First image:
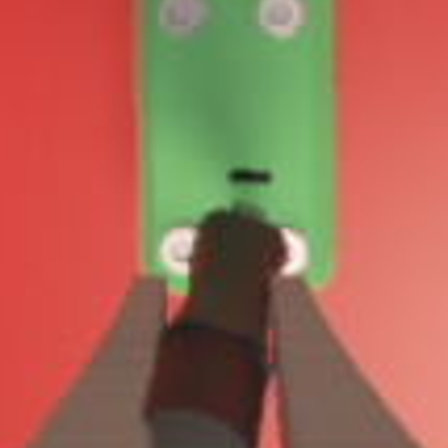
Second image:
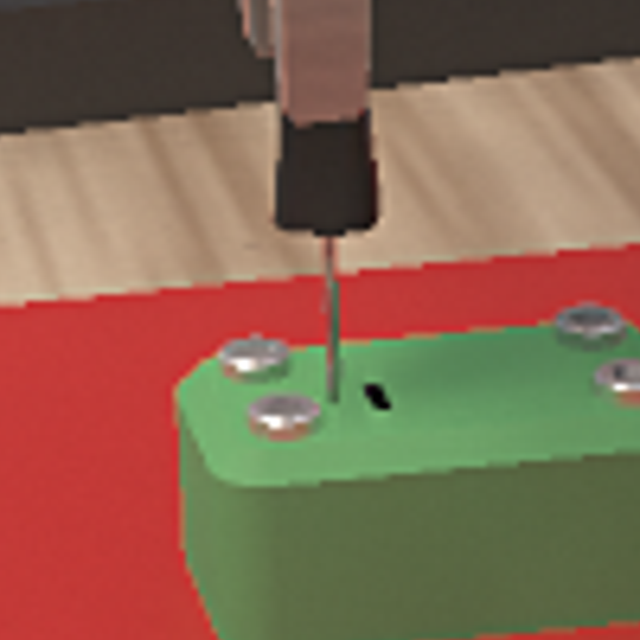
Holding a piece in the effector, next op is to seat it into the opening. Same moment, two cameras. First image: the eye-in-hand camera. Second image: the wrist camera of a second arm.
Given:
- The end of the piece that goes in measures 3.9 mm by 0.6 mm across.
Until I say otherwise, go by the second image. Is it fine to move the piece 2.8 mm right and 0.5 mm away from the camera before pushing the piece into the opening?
Not yet. Roll the piece 17° counterclockwise, as seen from its tail end. Then make that move, and slide it straight in.
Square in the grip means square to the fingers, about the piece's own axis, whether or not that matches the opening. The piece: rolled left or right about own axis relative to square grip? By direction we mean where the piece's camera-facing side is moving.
Left
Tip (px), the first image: (249, 206)
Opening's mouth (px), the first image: (249, 176)
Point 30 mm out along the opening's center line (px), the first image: (222, 285)
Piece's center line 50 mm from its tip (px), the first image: (194, 442)
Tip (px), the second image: (335, 396)
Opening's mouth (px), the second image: (377, 397)
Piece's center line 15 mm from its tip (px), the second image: (327, 191)
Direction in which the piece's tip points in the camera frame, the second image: [0.08, 0.96, 0.26]
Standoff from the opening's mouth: 0.3 mm
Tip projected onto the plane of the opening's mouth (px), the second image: (335, 400)
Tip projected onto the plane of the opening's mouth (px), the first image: (249, 205)
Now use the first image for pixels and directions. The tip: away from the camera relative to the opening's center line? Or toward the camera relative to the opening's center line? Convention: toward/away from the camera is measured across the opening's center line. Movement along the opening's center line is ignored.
Away
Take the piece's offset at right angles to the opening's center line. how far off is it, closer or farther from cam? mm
farther, 2.8 mm
